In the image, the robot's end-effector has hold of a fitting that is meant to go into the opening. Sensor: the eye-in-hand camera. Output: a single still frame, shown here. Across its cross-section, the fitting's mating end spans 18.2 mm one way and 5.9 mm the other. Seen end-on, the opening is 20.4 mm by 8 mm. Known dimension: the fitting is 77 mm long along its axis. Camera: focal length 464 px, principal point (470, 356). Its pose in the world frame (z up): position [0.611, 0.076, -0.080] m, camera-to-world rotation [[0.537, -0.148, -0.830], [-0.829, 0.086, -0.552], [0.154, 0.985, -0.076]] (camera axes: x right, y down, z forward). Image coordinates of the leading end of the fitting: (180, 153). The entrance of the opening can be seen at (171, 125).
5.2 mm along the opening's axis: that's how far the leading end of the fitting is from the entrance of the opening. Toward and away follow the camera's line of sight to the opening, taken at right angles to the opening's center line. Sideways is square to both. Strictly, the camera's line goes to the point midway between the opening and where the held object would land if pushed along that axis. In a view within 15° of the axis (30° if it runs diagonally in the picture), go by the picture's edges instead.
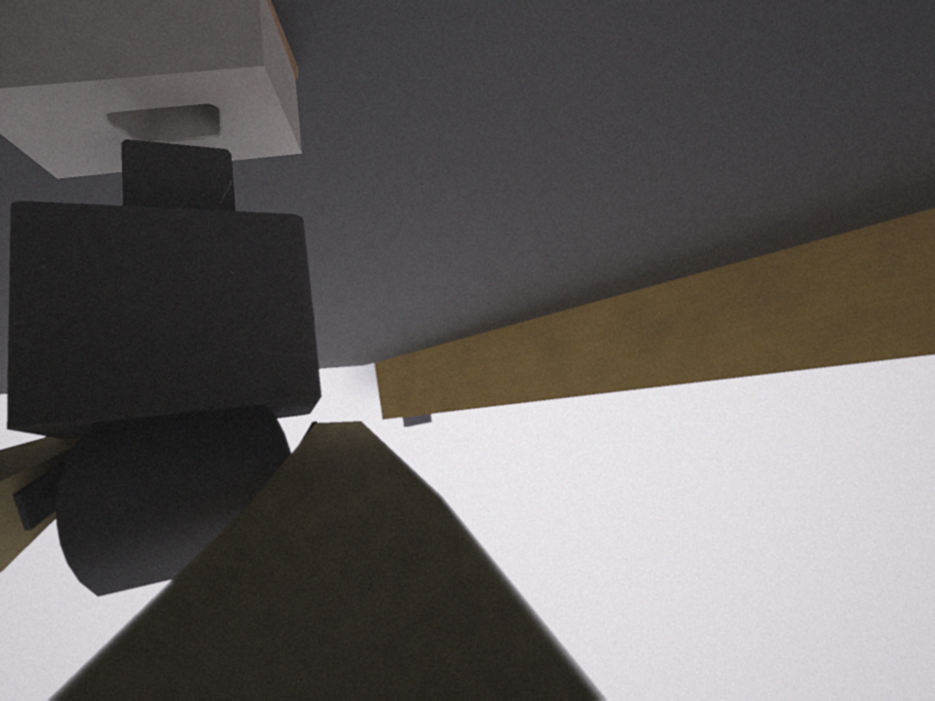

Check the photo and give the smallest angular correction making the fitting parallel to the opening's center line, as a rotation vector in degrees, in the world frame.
[-2, 4, 0]
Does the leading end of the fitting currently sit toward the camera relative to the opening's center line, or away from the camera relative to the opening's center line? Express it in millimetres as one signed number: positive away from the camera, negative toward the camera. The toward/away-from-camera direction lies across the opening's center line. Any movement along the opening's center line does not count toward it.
1.1
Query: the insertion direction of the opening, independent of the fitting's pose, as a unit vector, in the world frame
[-0.16, -0.08, -0.98]
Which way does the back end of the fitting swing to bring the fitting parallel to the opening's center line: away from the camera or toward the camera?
Toward
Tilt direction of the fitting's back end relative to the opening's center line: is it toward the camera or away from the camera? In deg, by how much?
Away, 3.7°
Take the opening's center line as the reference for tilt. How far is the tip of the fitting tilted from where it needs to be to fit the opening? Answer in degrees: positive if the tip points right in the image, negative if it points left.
-2.0°
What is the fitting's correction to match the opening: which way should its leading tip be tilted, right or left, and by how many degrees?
Right, 2.0 degrees
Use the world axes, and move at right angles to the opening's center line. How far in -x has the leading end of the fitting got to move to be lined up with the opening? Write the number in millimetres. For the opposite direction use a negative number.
-1.1
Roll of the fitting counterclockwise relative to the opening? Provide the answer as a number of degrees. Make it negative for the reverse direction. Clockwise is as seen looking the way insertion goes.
-19.2
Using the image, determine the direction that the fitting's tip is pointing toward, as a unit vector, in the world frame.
[-0.09, -0.05, -0.99]
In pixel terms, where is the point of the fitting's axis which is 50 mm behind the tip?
(194, 403)
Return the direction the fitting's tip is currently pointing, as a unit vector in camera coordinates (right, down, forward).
[-0.16, -0.97, 0.18]
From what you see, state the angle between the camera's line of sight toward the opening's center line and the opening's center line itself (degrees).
49.8°
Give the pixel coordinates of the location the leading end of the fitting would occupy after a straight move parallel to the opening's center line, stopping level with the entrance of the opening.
(180, 131)
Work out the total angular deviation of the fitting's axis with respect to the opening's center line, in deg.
4.2°
